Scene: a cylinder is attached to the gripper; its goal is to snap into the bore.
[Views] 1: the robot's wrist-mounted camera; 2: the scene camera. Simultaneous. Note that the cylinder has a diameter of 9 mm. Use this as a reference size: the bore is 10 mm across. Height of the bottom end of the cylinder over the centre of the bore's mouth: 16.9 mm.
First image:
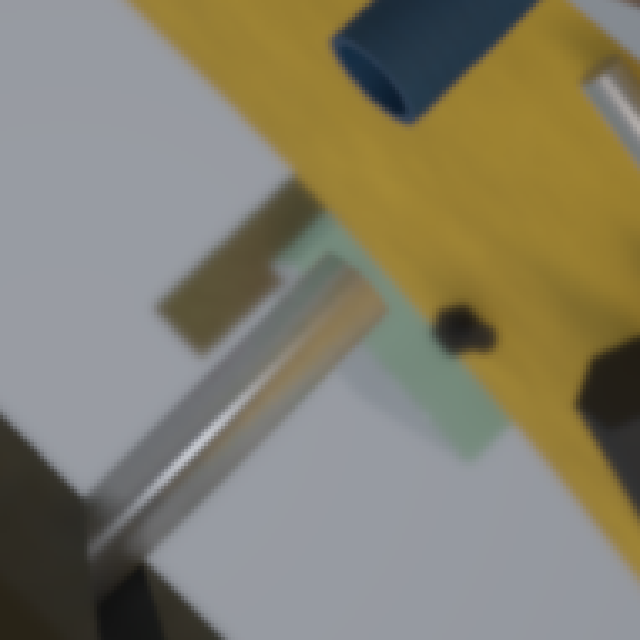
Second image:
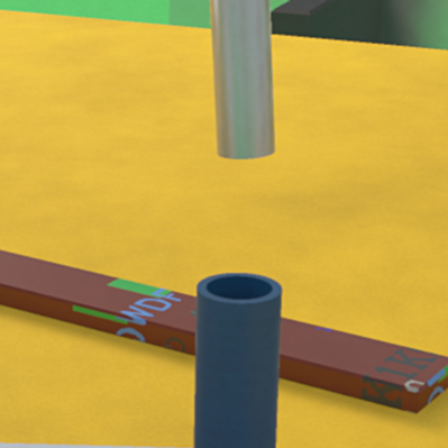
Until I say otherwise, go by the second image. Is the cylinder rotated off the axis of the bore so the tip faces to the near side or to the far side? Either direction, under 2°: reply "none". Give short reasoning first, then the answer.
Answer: If it were straight, the cylinder would be seen about 73° from end-on
It's seen about 76° from end-on
Its tail end leans 76 - 73 = 3° to the far side, so its tip points to the near side
=> Near side
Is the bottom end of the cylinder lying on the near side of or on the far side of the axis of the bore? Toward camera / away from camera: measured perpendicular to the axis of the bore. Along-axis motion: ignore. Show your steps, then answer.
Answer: The second image: tip at (246, 152), bore at (239, 287)
The first image: tip at (356, 282), bore at (372, 80)
Let g be the gap along the axis, d the offset away from the second image's camera, and s the offset to the right in the second image
s ≈ 0.5 mm
In the second image it looks 20.9 mm out along the axis: 0.93 g + 0.36 d = 20.9
In the first image it looks 13.6 mm across the axis (down is positive): 0.95 d + 0.32 s = 13.6
Solving: g = 17.0 mm, d = 14.1 mm
=> Far side
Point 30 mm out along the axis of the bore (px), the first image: (169, 273)
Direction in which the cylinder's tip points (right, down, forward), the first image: [0.70, -0.71, -0.04]
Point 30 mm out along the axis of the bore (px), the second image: (244, 92)
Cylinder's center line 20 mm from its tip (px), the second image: (240, 22)
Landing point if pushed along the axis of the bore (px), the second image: (243, 255)
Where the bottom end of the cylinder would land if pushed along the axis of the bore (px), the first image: (470, 171)
